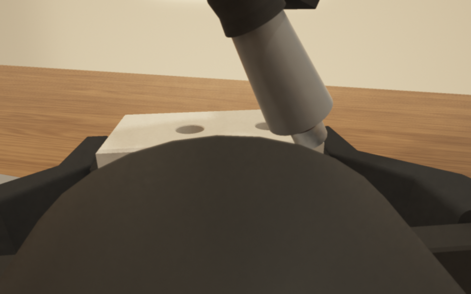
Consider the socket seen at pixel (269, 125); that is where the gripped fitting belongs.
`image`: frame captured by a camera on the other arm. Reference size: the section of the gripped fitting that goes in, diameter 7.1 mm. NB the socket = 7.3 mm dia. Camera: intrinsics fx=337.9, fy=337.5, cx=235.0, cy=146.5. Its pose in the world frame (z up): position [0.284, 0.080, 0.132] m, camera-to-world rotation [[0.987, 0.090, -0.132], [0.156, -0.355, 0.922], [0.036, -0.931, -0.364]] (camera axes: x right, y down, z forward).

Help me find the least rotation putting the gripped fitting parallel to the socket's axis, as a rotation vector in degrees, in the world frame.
[-17, 25, -1]
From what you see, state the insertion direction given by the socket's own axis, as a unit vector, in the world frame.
[0.05, 0.01, -1.00]
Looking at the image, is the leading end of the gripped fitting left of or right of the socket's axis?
Right
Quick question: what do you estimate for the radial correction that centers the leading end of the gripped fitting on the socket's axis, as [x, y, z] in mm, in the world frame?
[-10.0, 16.2, -0.3]
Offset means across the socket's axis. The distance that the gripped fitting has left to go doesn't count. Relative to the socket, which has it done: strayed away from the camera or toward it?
toward
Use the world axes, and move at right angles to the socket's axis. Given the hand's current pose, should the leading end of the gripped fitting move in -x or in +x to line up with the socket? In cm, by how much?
-x, 1.00 cm
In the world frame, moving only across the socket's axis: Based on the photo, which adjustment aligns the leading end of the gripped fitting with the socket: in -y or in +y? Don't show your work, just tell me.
+y
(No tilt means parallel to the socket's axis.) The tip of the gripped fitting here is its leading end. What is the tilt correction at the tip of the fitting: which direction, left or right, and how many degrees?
Left, 24°
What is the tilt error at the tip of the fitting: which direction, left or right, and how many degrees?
Right, 24°
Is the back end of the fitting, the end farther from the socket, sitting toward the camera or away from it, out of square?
Toward the camera
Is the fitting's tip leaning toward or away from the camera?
It's leaning away from the camera.
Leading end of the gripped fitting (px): (311, 138)
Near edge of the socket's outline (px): (268, 129)
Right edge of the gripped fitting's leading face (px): (327, 134)
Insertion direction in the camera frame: [0.02, 0.93, 0.37]
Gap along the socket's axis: 0.26 cm
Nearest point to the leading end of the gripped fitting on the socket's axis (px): (269, 115)
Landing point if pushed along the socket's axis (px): (310, 150)
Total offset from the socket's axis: 1.90 cm
